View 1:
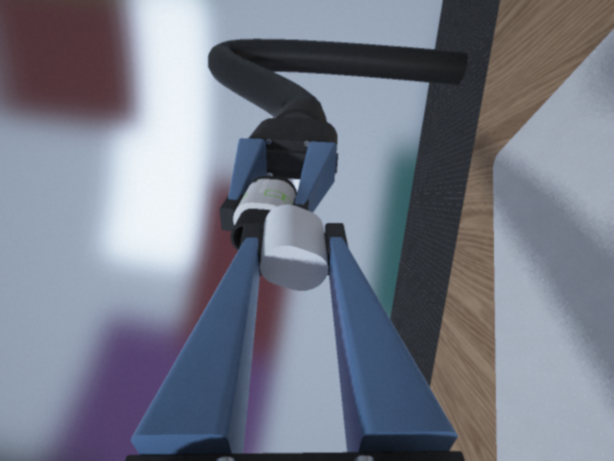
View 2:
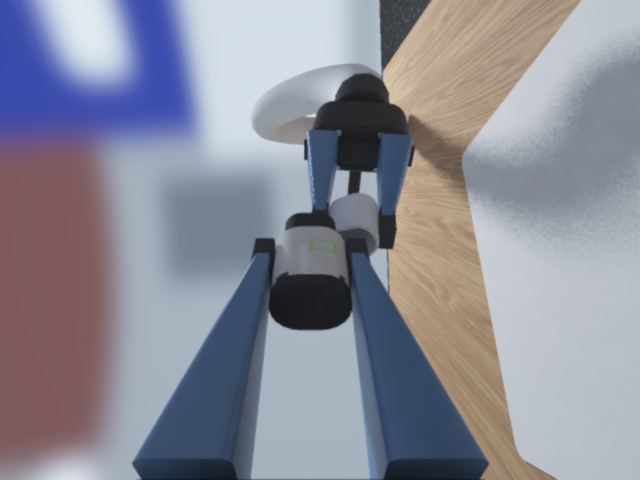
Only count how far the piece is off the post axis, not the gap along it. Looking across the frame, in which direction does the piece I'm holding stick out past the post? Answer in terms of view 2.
To the right.

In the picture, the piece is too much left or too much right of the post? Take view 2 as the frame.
Too much right

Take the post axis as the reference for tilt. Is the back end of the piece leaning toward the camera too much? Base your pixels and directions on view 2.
Yes

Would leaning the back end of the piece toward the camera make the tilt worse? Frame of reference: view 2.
Yes

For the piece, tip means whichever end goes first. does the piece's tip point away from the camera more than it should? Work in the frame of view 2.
yes

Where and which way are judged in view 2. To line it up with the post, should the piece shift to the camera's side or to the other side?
the camera's side

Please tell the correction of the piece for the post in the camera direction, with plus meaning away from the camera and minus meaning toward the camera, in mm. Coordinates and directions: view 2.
-15.2 mm

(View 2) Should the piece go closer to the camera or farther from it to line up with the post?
Closer

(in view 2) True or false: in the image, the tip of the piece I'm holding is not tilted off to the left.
False
